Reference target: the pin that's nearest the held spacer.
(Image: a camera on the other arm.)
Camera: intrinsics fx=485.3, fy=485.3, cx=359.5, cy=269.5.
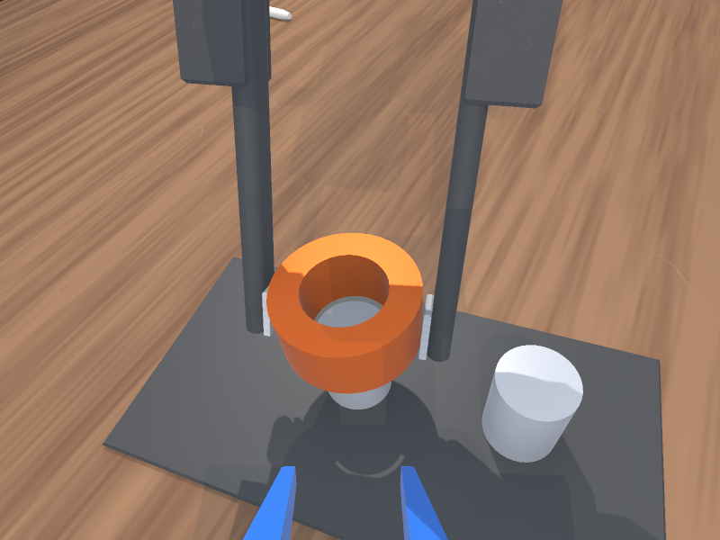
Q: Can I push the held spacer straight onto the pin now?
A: Yes. It's lined up and straight, so slide it straight on.
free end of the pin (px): (352, 331)
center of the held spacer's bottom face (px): (351, 328)
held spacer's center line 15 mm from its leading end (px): (346, 300)
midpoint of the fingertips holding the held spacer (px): (347, 336)
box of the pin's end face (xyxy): [314, 301, 389, 364]
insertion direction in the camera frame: [0.07, 0.65, 0.75]
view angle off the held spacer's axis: 34°
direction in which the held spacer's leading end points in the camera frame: [0.10, 0.65, 0.76]
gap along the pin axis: 1 mm
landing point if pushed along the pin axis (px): (352, 330)
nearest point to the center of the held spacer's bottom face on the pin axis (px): (351, 329)
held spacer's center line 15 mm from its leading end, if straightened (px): (347, 300)
